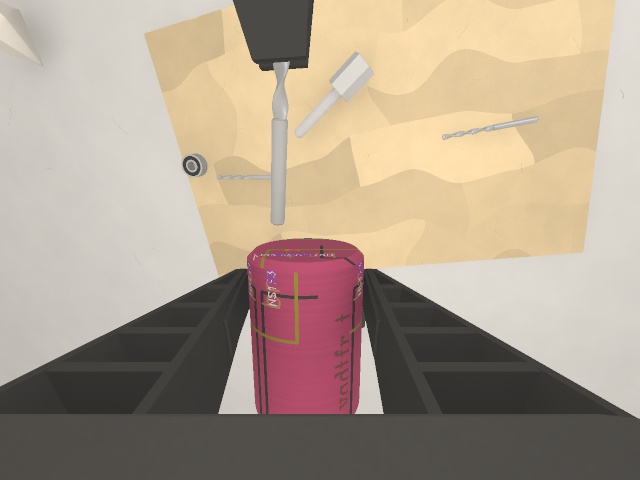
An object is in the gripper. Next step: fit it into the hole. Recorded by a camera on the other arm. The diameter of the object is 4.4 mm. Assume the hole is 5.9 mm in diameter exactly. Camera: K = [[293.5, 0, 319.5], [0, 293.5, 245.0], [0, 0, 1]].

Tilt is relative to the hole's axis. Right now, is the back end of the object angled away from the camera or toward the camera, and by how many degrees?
Toward the camera, 14 degrees

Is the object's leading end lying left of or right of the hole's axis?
Left

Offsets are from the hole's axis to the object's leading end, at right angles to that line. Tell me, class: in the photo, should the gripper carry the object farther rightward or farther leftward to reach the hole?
It should carry it farther rightward.

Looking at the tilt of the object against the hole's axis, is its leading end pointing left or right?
Left

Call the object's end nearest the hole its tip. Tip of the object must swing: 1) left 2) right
2
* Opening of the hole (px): (292, 251)
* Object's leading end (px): (277, 223)
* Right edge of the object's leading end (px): (283, 223)
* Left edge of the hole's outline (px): (283, 251)
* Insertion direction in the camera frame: [0.00, 0.98, 0.22]
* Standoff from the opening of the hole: 0.9 cm
